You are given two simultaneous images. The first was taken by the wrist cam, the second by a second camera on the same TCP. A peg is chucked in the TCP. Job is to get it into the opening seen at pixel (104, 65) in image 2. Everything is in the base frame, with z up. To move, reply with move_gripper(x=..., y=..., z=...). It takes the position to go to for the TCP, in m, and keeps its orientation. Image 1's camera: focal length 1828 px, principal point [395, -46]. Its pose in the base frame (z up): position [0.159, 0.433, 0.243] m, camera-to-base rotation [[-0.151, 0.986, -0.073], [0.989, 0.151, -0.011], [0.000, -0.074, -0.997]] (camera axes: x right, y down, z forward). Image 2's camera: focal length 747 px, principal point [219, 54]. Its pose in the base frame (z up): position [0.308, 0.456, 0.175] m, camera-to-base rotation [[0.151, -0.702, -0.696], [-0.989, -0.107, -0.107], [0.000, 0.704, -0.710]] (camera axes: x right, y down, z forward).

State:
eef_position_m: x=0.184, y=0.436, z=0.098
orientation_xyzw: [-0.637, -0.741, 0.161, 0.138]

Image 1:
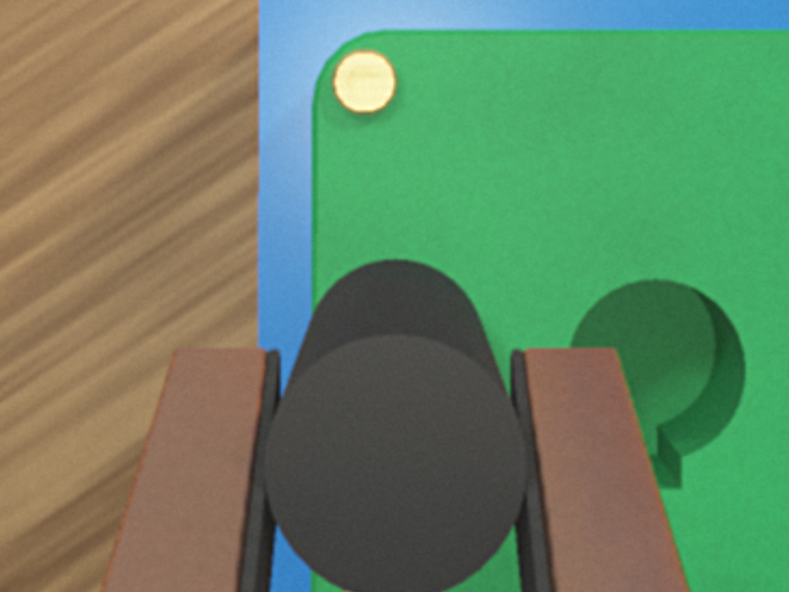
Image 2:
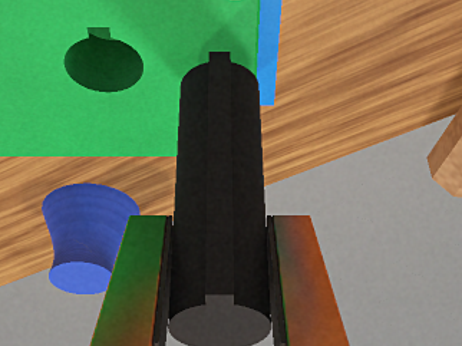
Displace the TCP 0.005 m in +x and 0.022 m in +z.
move_gripper(x=0.189, y=0.436, z=0.120)
